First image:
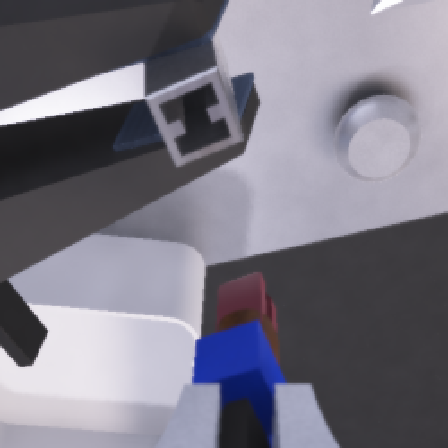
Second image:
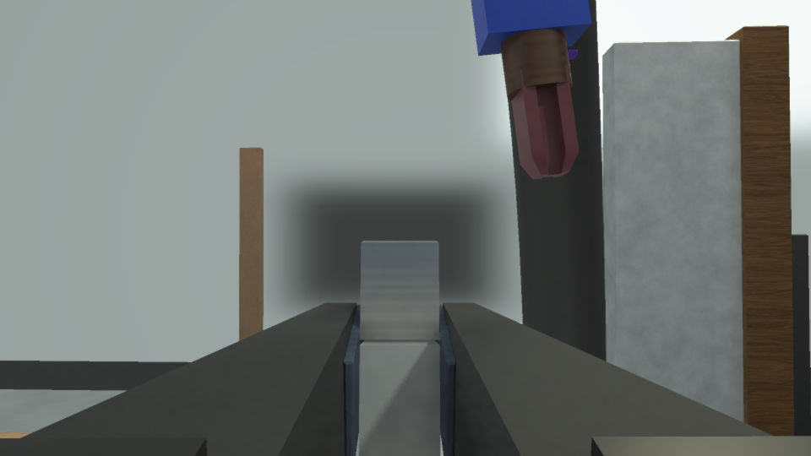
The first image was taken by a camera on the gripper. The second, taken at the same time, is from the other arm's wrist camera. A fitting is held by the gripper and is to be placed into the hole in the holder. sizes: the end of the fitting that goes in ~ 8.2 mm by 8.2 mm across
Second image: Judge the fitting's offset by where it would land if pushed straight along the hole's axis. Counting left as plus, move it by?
26.4 mm
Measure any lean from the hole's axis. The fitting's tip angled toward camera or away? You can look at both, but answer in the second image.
away
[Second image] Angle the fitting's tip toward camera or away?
toward
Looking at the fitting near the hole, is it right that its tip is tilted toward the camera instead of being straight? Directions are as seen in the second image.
No
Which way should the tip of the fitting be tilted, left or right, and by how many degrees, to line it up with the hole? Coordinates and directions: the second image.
Left, 6 degrees
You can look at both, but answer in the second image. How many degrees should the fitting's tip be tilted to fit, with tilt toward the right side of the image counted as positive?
-6°
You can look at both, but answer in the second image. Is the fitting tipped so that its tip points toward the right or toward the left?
Its tip points toward the right.
